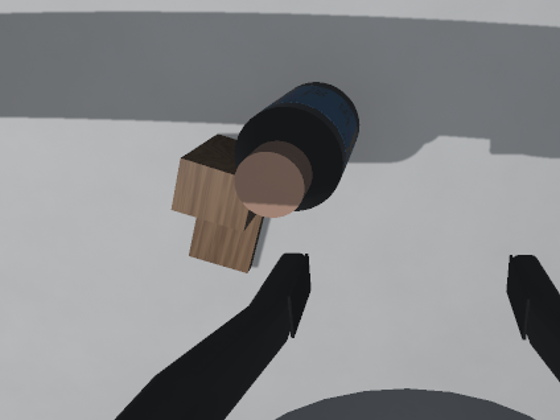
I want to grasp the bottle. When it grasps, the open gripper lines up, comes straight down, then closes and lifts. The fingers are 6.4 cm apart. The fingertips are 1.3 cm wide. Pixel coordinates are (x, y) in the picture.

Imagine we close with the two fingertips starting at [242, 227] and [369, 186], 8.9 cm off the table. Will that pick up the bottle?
No.
